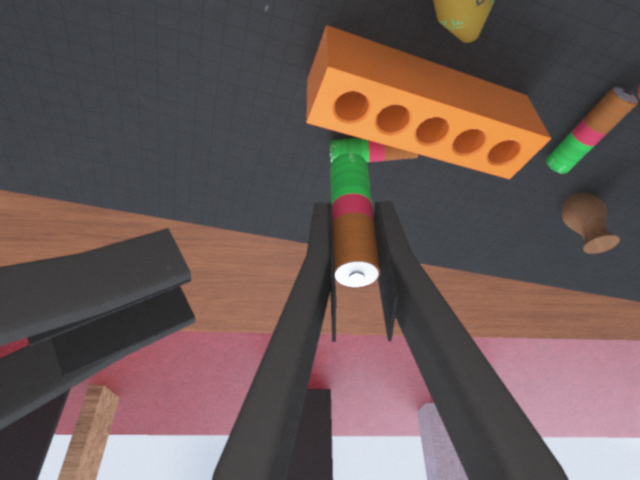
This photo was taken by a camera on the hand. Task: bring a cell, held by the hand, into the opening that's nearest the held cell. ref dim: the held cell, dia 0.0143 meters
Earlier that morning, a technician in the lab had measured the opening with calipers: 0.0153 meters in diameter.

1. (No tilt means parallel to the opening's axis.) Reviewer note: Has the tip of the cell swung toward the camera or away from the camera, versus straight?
The tip has swung 3° away from the camera.

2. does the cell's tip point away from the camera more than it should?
yes

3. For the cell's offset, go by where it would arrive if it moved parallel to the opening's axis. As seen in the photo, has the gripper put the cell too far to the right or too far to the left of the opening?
It has put it too far to the left.

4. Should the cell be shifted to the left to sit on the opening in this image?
No
